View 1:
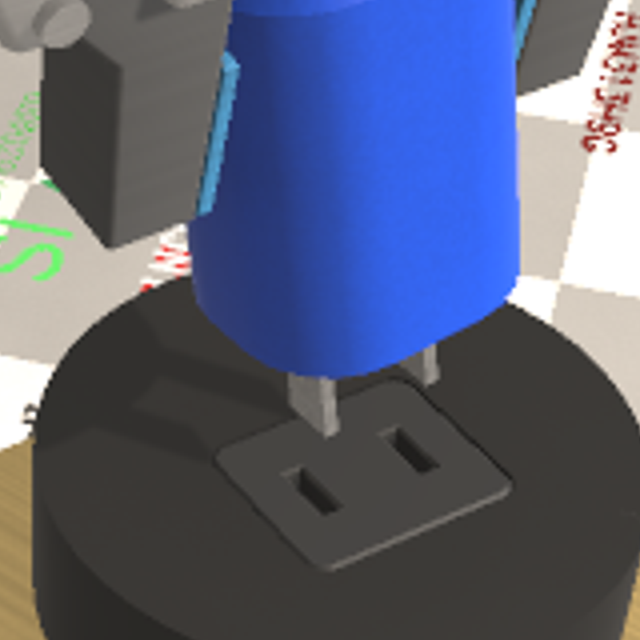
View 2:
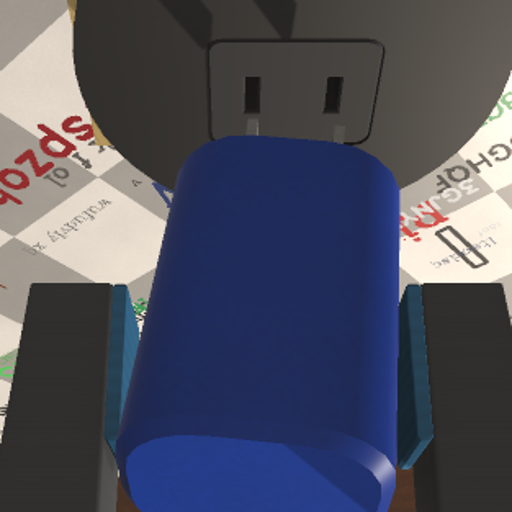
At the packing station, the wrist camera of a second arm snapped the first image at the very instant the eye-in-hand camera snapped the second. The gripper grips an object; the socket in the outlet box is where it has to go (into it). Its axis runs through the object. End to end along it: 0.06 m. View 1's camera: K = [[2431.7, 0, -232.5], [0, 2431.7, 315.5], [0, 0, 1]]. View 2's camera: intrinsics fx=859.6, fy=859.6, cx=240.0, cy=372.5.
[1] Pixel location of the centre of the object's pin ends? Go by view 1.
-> (364, 395)
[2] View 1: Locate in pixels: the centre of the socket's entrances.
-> (360, 469)
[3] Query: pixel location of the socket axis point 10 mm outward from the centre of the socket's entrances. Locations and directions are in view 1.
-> (369, 402)
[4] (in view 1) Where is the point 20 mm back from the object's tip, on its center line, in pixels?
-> (352, 248)
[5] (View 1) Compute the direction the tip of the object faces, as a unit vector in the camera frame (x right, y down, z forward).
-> [0.21, 0.76, 0.61]
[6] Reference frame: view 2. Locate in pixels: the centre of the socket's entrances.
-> (291, 95)
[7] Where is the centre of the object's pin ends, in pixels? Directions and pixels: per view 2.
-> (295, 137)
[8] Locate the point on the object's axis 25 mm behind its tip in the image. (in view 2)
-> (280, 260)
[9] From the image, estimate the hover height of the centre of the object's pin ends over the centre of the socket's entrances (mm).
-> 10.0
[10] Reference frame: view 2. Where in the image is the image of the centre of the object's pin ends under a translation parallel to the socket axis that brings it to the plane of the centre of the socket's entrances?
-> (293, 90)
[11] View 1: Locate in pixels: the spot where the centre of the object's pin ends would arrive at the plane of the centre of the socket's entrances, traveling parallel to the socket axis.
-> (355, 463)
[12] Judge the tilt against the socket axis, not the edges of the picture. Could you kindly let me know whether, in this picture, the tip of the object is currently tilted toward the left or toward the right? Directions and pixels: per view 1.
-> The tip is tilted toward the right.
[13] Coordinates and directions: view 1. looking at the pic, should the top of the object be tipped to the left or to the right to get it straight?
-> right
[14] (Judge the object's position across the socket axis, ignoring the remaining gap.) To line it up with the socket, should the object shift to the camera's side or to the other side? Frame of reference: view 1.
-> the camera's side
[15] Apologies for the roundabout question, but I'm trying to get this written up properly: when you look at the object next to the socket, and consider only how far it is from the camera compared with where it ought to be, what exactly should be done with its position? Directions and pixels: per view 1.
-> Move it closer to the camera
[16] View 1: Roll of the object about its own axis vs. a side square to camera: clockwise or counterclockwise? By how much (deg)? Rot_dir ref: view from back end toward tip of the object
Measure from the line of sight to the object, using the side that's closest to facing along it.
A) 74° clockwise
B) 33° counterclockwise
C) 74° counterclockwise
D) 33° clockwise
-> B
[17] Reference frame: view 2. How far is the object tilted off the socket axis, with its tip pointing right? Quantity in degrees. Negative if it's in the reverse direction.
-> +6
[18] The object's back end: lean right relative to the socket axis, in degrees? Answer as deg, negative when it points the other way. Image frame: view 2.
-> -6
